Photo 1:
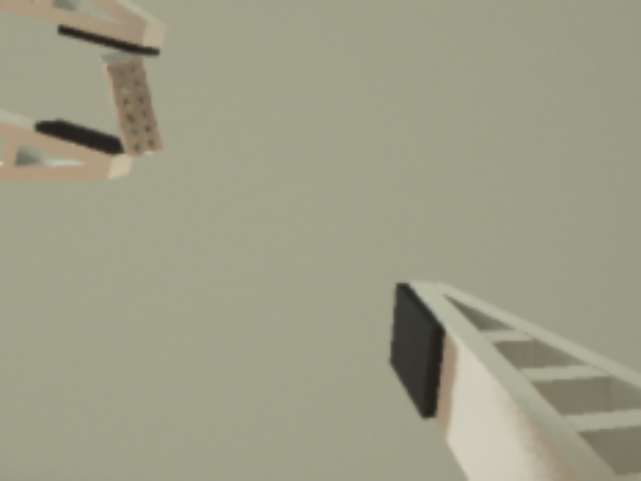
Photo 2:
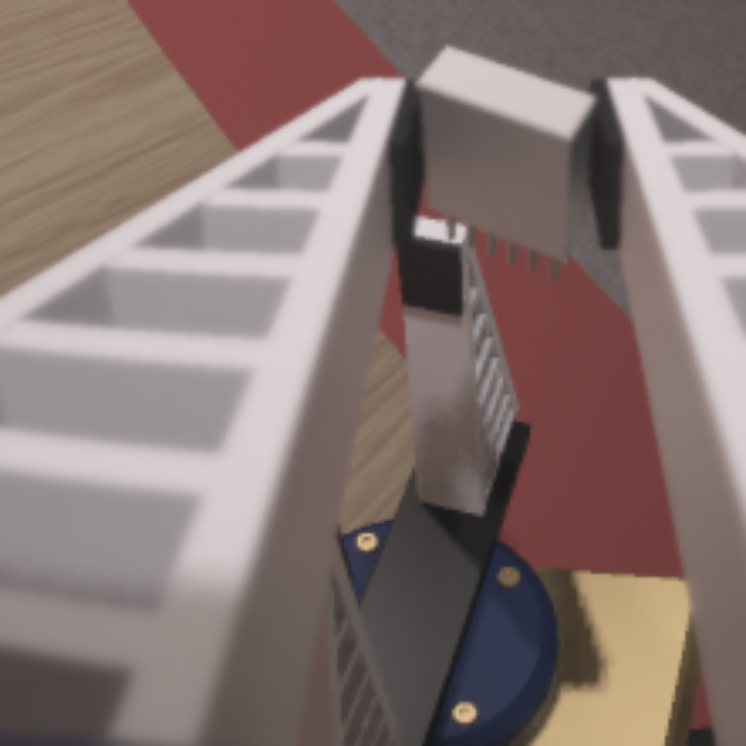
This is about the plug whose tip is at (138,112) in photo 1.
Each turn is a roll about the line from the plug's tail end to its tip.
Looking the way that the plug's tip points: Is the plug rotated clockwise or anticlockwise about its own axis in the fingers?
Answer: Clockwise
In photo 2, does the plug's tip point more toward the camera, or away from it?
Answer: Away
